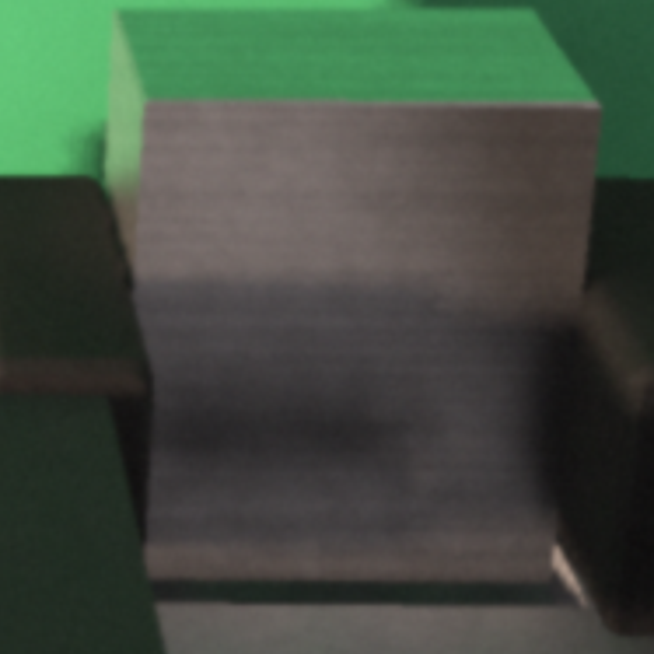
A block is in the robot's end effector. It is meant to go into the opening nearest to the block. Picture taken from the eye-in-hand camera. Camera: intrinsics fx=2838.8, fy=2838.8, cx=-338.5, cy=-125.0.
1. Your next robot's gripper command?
It's lined up and straight, so slide it straight in.
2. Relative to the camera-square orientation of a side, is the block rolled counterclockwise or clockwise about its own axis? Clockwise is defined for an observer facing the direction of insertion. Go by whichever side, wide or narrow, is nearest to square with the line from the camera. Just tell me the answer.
Counterclockwise
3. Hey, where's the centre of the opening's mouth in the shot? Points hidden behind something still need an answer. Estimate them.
[312, 524]
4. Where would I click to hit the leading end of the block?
[312, 517]
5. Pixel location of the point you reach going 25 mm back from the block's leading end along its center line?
[346, 58]
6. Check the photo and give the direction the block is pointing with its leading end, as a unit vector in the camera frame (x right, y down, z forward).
[0.01, 0.95, 0.32]
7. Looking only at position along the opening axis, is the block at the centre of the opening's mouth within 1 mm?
Yes
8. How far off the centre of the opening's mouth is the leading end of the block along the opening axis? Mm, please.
0 mm
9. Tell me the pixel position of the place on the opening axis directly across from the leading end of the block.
[312, 520]
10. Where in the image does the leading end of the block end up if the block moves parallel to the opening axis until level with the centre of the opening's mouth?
[311, 521]
